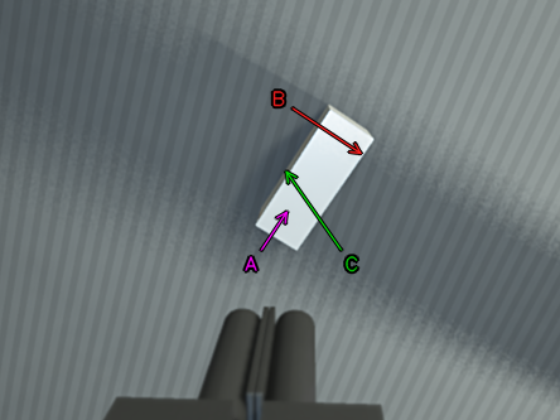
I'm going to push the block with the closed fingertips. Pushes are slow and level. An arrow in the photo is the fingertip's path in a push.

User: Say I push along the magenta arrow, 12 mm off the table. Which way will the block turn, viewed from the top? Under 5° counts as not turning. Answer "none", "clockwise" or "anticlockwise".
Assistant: none
